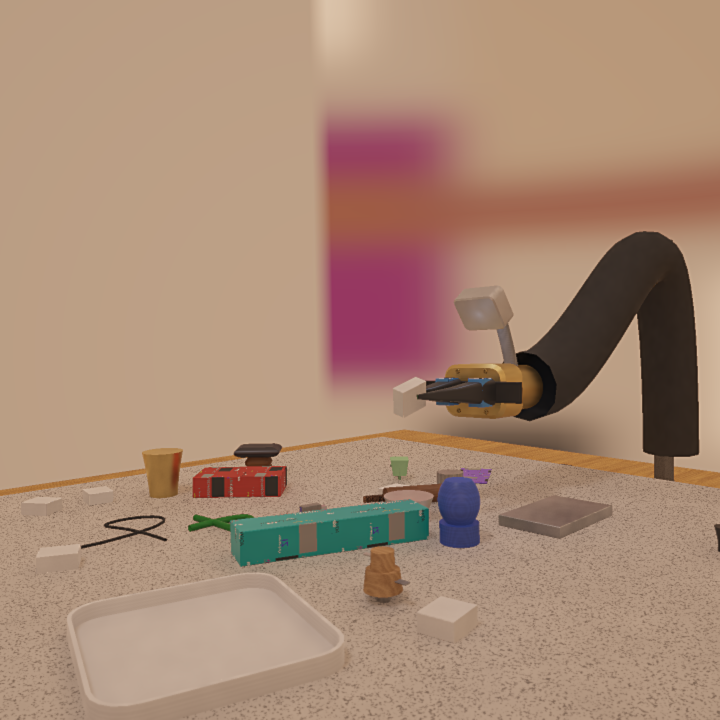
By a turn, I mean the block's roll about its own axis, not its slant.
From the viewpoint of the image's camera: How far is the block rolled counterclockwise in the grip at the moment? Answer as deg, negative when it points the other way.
-17
